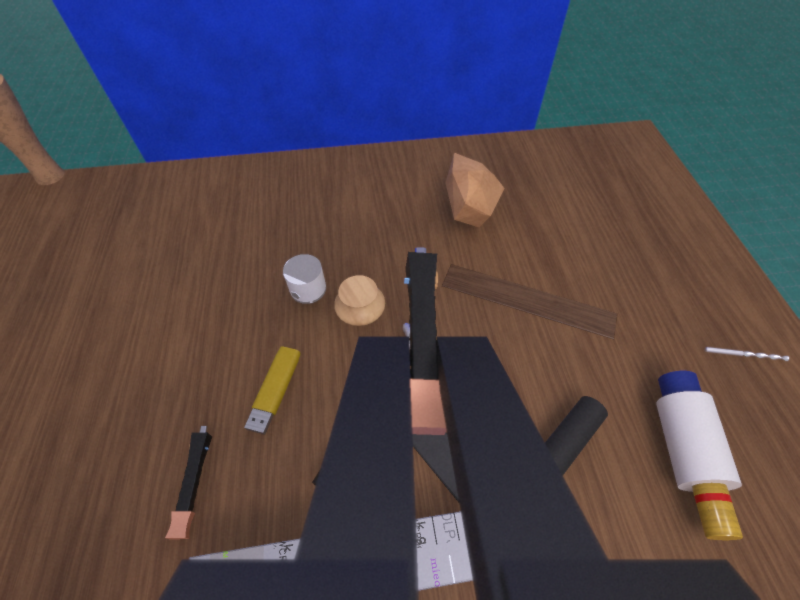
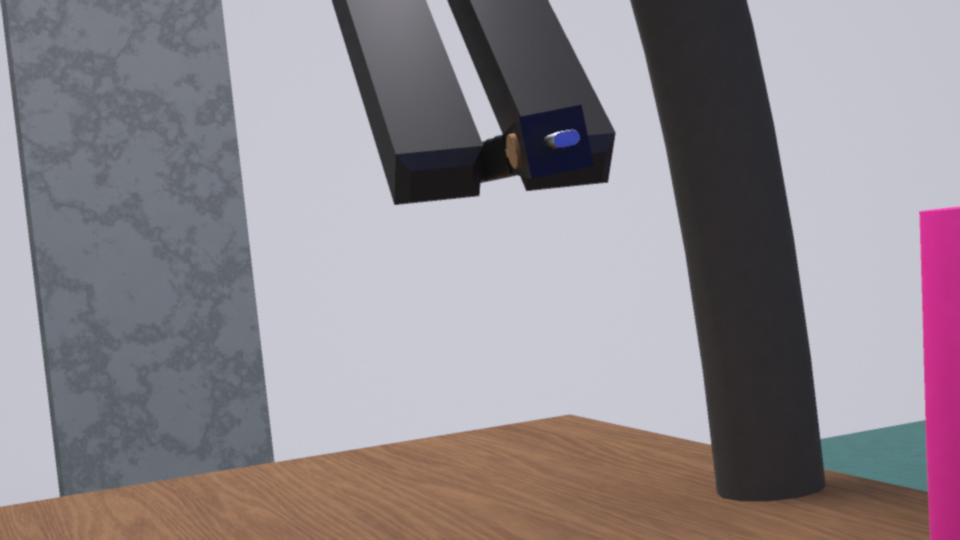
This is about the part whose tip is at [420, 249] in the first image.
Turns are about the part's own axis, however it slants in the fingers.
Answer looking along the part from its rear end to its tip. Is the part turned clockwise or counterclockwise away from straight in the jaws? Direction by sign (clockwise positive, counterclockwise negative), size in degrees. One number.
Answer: 6

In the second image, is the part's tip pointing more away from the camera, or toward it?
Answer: toward

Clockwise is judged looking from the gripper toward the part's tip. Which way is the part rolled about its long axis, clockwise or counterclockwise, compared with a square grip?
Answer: clockwise
